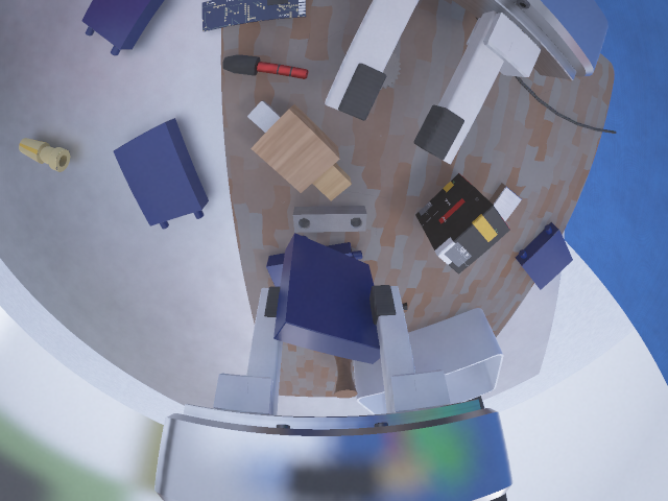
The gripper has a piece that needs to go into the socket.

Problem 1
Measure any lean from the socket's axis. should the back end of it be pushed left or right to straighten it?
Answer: left
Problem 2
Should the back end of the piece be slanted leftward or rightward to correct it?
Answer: It should be slanted leftward.
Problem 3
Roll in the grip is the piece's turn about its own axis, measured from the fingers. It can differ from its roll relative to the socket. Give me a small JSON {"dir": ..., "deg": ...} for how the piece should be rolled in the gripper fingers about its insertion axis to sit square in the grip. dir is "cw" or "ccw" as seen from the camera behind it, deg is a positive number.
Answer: {"dir": "ccw", "deg": 30}
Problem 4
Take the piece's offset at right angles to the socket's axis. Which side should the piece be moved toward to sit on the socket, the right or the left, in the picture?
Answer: right
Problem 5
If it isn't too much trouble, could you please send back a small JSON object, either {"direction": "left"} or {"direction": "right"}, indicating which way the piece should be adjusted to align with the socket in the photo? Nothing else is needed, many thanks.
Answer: {"direction": "right"}
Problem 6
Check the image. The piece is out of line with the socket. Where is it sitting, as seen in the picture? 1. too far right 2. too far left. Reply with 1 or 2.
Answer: 2
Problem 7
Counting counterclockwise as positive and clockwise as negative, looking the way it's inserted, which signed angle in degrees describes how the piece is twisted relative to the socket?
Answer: -30°
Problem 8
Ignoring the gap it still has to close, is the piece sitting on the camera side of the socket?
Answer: No
